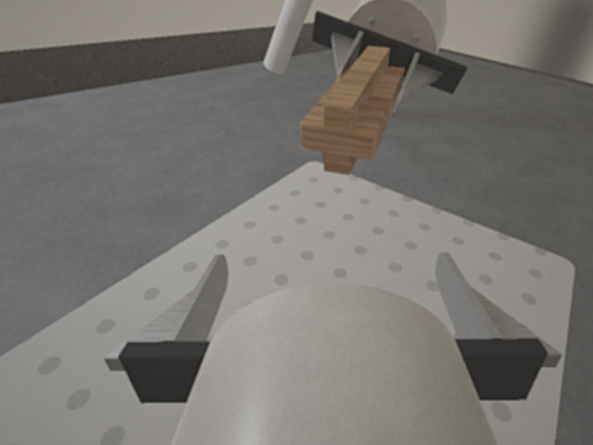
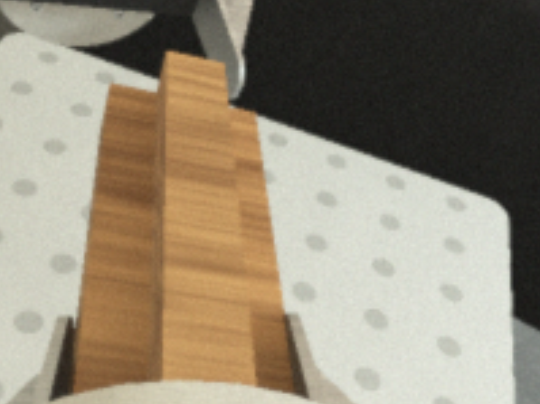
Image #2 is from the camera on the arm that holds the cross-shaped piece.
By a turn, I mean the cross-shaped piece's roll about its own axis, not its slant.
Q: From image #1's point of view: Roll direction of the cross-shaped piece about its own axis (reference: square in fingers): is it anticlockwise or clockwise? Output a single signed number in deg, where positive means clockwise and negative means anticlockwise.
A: -14
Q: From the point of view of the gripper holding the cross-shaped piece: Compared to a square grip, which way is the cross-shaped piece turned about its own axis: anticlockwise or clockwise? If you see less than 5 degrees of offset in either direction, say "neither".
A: clockwise
